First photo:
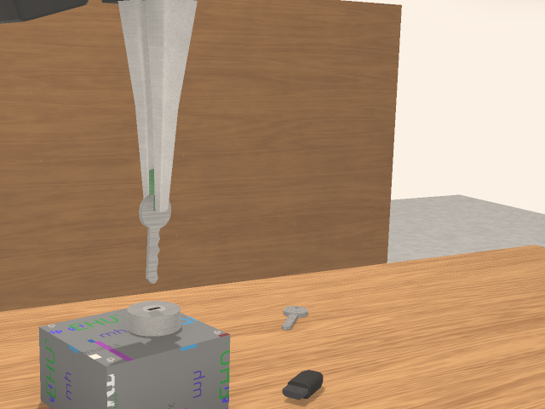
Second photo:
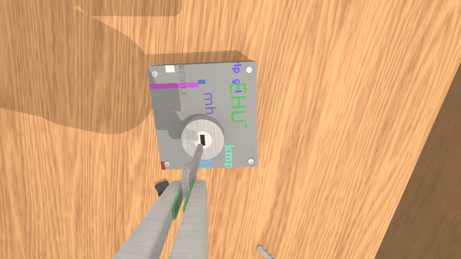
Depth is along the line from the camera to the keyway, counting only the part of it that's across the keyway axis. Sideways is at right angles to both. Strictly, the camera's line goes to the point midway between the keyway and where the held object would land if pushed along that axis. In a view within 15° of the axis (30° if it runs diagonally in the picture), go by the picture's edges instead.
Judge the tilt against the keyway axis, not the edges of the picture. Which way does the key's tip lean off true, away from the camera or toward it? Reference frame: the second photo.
Toward
